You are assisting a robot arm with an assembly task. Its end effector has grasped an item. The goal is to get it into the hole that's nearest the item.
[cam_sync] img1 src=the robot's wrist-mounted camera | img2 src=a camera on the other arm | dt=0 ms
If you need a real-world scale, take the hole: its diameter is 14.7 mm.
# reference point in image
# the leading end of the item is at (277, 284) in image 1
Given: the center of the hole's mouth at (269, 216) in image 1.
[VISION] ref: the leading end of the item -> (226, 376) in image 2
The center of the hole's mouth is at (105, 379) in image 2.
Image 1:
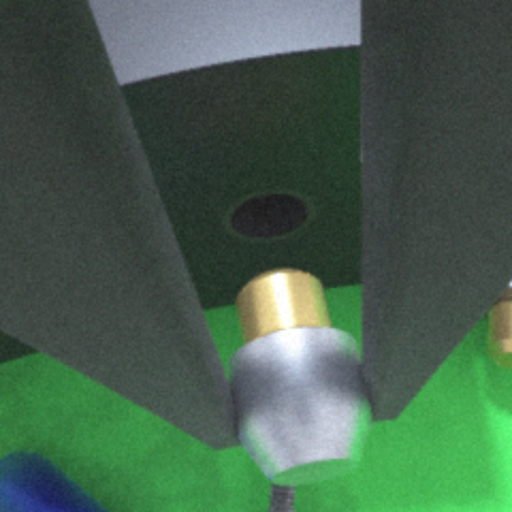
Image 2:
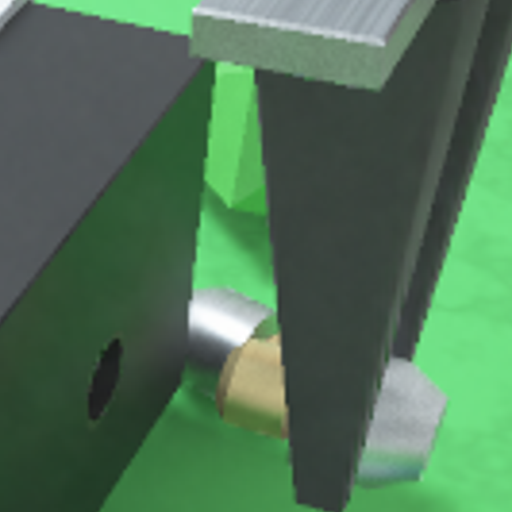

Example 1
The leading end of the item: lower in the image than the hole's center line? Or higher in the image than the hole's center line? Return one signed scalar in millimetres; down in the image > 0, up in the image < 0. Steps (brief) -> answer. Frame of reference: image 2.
Tip at (226, 376), hole at (105, 379)
Gap along the axis ≈ 21.1 mm
Pushed straight in, it lands at (106, 341)
Its miss has a component of 37.1 px up in the image
Scale that way ≈ 5.93 px/mm
Offset = 37.1 / 5.93 = 6.3 mm
Answer: -6.3

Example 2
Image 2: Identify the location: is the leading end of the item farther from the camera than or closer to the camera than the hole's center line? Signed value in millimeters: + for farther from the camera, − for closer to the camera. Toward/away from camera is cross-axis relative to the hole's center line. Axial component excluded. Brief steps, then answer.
Image 2: tip at (226, 376), hole at (105, 379)
Image 1: tip at (277, 284), hole at (269, 216)
Let g be the gap along the axis, d the offset away from image 2's camera, and s the offset downward in image 2
s ≈ -6.3 mm
In image 2 it looks 18.6 mm out along the axis: 0.96 g + 0.27 d = 18.6
In image 1 it looks -0.6 mm across the axis (right is positive): 0.75 d - 0.66 s = -0.6
Solving: g = 21.2 mm, d = -6.3 mm
Answer: -6.3

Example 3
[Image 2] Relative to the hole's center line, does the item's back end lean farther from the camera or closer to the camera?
farther
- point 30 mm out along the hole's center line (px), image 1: (292, 350)
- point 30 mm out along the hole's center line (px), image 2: (273, 431)
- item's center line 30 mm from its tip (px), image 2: (408, 432)
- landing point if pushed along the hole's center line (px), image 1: (261, 190)
